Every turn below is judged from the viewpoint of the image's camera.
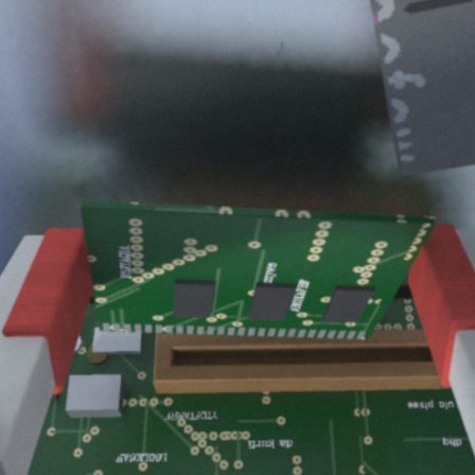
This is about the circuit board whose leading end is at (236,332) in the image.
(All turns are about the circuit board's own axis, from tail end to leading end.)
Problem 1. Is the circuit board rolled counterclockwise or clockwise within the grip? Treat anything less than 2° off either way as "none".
none
